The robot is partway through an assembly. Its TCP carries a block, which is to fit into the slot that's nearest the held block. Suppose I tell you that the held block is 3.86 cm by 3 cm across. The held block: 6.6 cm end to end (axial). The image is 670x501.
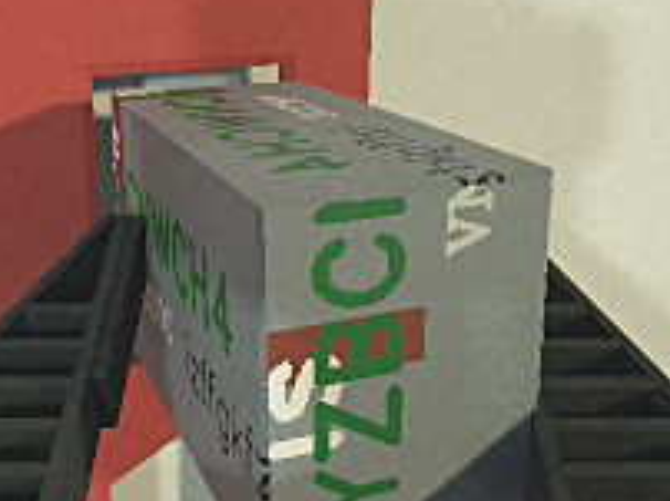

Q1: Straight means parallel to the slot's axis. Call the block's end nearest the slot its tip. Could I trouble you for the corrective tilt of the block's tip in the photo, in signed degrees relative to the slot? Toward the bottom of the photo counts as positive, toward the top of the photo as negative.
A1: -4°
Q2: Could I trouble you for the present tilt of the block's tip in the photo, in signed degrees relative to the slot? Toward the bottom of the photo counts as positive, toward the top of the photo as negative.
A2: +4°
